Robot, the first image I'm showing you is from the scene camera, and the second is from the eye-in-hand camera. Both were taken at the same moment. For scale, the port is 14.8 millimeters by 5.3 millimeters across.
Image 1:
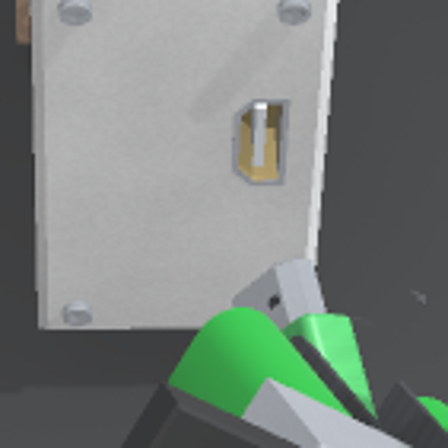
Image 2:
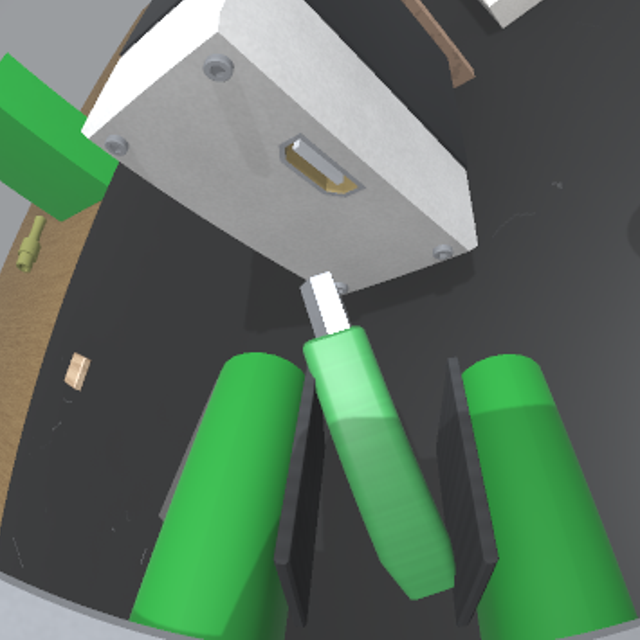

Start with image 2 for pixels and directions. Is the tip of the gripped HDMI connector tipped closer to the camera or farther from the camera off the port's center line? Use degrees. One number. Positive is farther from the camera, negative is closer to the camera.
-3

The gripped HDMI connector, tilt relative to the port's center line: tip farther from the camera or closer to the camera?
closer

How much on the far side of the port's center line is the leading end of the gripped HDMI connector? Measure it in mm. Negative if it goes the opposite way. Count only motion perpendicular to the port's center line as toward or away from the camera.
+1.7

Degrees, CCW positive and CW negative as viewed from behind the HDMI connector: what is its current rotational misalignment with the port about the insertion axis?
-30°

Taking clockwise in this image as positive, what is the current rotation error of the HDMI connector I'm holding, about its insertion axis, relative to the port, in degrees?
+30°

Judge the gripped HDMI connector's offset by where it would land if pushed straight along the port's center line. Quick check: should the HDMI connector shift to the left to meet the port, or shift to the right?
It should shift to the left.

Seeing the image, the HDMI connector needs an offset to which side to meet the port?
The left

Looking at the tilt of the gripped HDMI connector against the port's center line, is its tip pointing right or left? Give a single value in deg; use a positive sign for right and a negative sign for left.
-20

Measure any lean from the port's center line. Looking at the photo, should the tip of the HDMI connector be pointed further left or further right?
It should be pointed further right.
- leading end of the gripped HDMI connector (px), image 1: (266, 282)
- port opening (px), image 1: (259, 142)
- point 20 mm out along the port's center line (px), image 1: (266, 263)
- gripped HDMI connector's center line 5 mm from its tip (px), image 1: (275, 318)
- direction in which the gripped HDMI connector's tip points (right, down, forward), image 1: [-0.24, -0.93, 0.27]
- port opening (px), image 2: (318, 170)
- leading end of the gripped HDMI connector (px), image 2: (321, 292)
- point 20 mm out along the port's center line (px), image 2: (310, 279)
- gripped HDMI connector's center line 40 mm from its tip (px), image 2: (426, 563)
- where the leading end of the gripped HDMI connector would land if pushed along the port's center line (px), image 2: (328, 177)
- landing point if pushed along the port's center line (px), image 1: (259, 154)
